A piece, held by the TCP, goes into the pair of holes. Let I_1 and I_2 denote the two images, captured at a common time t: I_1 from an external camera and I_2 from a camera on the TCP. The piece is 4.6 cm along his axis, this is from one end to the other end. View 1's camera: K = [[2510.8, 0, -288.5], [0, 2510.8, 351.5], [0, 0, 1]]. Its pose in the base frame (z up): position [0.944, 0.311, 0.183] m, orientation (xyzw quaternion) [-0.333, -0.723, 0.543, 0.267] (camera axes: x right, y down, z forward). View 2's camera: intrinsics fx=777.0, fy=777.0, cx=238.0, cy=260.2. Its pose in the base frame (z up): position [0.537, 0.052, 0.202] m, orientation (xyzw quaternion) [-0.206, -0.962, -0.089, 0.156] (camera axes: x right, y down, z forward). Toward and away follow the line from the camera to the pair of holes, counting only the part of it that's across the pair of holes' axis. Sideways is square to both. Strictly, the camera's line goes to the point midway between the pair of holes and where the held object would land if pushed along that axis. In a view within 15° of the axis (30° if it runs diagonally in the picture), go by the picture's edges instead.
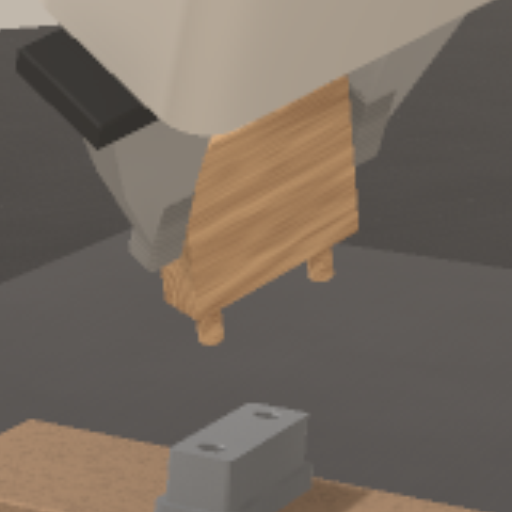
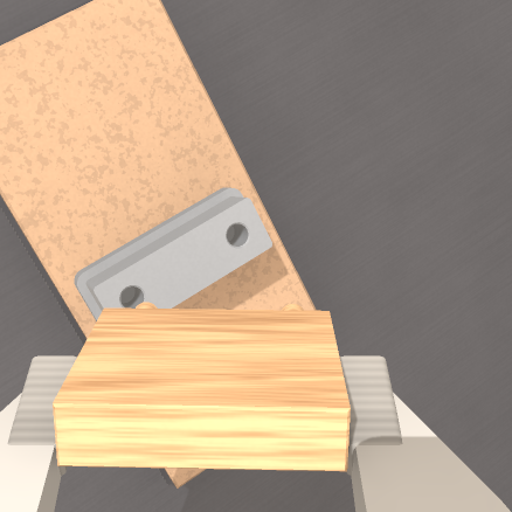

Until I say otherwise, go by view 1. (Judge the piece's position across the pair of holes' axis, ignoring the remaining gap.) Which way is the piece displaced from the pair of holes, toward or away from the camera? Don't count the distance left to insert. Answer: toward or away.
toward
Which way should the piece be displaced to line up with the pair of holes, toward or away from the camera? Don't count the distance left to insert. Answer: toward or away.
away
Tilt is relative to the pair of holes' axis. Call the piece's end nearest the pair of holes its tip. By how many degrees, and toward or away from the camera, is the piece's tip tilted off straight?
22.7 degrees, away from the camera.
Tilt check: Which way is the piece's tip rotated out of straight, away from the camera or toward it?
The tip is rotated 22.7° away from the camera.
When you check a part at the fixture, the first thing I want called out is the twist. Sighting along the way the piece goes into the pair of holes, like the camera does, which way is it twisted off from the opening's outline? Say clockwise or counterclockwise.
clockwise
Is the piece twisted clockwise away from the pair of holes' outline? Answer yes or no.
Yes
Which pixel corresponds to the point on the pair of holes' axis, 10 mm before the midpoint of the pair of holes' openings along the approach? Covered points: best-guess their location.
[244, 383]
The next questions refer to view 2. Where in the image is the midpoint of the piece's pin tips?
[219, 313]
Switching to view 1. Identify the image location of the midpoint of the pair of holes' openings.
[240, 430]
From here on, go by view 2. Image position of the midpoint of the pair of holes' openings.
[186, 266]
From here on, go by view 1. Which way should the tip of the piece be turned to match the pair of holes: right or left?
Left
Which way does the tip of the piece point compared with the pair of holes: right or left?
Right
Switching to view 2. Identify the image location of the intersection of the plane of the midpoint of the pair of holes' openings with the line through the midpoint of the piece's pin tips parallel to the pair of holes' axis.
[181, 293]
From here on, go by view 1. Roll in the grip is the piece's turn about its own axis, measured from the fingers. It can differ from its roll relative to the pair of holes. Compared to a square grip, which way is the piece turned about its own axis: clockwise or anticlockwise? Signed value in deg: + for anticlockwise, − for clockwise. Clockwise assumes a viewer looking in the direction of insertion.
0.0
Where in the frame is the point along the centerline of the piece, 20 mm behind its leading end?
[258, 224]
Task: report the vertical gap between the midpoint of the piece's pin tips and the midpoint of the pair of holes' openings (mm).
27.1 mm
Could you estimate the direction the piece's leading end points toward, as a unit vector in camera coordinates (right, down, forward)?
[0.21, 0.79, 0.57]
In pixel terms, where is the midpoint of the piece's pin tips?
[266, 308]
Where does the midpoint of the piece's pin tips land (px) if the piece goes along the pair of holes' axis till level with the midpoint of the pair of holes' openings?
[255, 439]
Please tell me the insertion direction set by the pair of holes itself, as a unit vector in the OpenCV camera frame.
[-0.02, 0.96, 0.27]
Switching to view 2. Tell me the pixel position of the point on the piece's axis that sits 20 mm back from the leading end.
[213, 357]
